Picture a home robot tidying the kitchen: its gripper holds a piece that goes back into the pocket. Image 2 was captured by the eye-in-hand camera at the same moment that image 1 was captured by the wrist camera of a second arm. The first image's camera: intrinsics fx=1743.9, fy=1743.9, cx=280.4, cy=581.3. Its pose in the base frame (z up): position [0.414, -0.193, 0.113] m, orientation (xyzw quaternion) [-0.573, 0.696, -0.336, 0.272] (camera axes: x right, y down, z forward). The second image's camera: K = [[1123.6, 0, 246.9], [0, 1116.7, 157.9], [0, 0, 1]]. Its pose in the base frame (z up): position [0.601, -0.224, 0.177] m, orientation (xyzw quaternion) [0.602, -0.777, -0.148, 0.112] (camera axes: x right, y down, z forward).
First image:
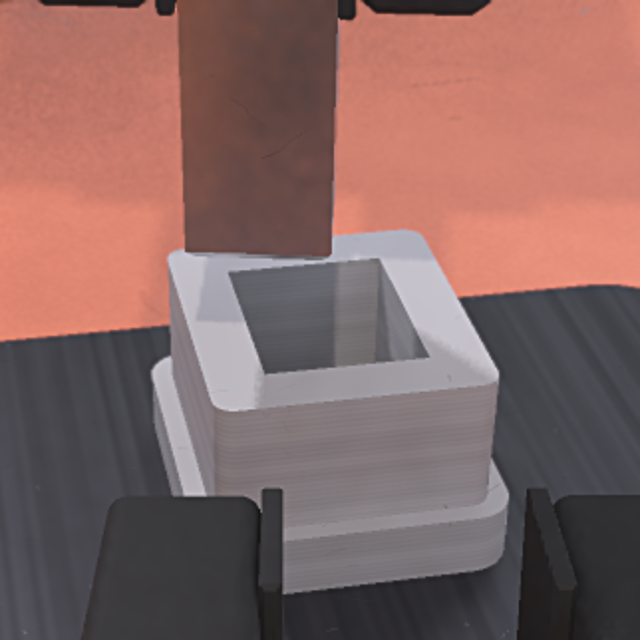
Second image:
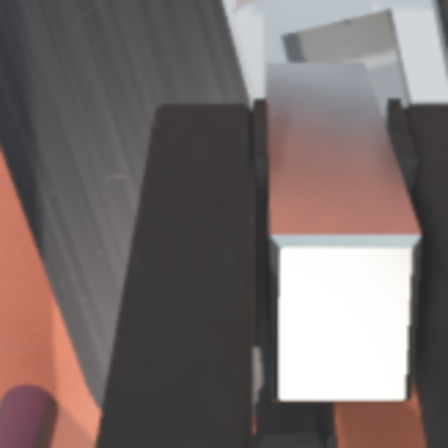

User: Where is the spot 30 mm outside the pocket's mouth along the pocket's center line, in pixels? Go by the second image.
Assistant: (373, 169)
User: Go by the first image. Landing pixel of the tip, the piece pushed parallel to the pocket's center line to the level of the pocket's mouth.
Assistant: (263, 318)
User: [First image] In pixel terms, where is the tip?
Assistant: (263, 219)
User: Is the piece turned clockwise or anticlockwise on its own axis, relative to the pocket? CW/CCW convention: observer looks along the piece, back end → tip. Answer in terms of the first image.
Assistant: Clockwise
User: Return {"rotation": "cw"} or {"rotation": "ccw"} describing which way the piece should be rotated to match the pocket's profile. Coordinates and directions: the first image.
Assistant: {"rotation": "ccw"}
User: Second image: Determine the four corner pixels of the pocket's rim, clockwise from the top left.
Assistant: (280, 35), (391, 8), (419, 137), (313, 162)
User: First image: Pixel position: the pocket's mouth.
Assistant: (325, 313)
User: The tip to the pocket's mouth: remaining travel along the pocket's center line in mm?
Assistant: 10 mm
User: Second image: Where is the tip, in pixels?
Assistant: (313, 121)
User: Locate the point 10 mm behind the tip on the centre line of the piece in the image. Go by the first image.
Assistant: (263, 112)
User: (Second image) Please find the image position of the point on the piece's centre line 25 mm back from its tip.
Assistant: (325, 199)
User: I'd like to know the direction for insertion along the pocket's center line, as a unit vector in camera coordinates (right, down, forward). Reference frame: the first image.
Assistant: [-0.01, 0.78, 0.63]
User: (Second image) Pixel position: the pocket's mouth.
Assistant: (351, 87)
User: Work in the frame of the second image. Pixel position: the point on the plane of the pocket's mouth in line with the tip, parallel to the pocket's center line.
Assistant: (309, 97)
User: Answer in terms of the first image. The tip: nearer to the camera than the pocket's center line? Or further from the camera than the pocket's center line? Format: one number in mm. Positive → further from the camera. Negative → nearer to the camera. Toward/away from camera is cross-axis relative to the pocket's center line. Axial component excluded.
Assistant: -1
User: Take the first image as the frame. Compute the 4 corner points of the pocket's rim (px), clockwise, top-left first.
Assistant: (227, 271), (379, 257), (430, 357), (264, 374)
